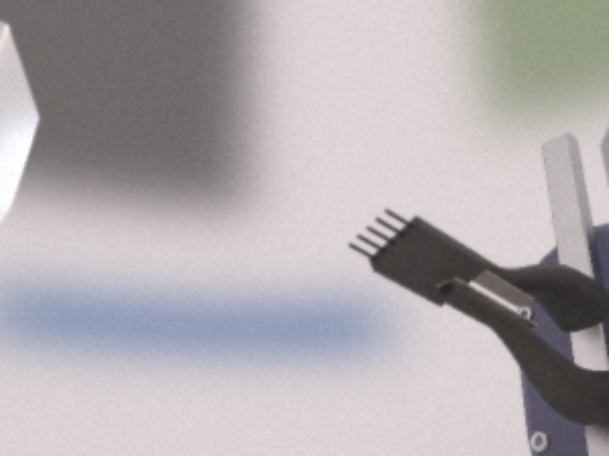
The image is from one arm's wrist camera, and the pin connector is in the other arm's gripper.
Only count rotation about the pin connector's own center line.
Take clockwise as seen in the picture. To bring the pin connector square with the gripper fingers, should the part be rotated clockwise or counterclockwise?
clockwise
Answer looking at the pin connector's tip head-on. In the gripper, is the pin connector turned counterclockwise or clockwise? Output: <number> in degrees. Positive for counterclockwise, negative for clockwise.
+22
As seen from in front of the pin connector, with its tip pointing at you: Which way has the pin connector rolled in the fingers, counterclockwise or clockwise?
counterclockwise
